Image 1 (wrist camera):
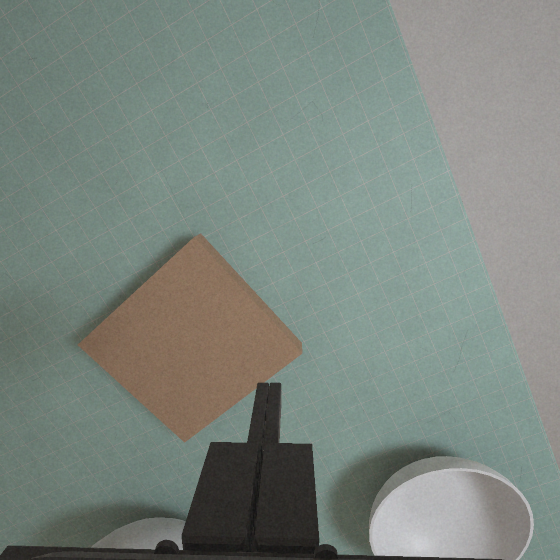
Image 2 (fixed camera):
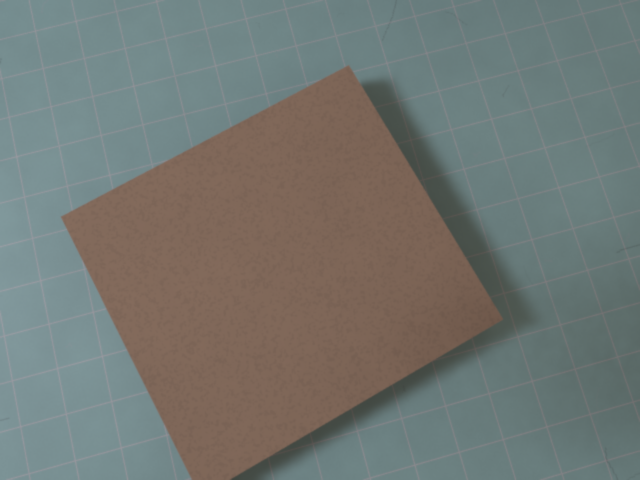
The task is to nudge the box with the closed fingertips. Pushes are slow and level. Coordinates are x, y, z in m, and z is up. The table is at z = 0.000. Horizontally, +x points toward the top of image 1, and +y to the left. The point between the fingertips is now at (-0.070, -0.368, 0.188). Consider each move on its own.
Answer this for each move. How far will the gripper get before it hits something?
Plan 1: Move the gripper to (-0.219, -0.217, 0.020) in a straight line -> All the way
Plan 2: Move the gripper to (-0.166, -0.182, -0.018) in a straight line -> About 0.237 m
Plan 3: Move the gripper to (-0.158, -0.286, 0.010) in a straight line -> About 0.200 m
